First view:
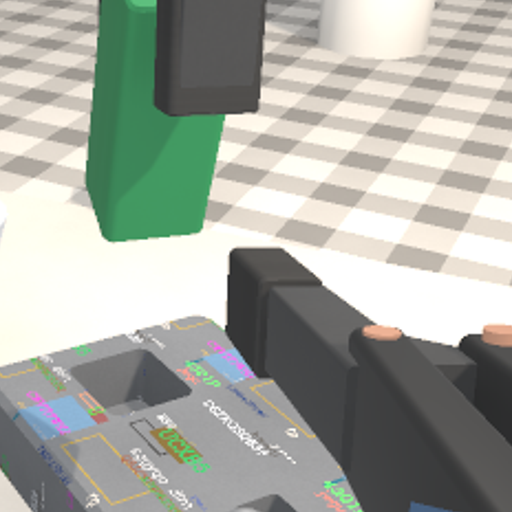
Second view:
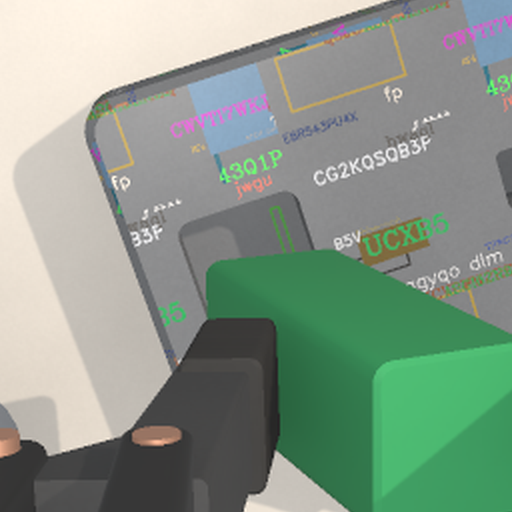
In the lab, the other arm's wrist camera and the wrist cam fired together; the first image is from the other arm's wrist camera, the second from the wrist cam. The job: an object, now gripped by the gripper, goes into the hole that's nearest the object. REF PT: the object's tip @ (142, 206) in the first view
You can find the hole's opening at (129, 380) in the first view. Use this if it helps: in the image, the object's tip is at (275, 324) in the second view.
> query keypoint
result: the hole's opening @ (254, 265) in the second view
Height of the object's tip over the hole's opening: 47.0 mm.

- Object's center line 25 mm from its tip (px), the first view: (155, 116)
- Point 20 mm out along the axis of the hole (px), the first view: (134, 310)
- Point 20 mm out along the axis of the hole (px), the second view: (262, 288)
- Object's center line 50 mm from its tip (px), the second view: (428, 421)
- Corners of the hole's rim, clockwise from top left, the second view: (174, 226), (294, 186), (332, 302), (215, 342)
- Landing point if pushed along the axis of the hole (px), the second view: (254, 264)
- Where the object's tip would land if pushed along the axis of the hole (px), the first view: (130, 380)
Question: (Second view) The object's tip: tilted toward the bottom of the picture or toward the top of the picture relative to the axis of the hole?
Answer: Up
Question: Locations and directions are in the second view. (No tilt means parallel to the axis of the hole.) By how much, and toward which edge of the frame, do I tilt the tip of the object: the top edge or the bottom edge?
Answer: 2° toward the bottom edge
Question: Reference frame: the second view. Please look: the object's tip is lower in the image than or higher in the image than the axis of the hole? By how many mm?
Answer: Higher, 0.2 mm
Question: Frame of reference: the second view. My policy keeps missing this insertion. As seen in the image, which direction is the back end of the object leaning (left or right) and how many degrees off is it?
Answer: Right, 17 degrees
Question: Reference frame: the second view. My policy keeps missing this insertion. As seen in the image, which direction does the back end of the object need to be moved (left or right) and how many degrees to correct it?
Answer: Left, 17 degrees
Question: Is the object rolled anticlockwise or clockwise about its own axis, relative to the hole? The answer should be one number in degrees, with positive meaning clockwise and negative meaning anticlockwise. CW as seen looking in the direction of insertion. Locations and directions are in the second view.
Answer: 16
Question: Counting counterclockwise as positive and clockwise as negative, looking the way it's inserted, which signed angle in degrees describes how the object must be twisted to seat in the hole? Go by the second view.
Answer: 16°
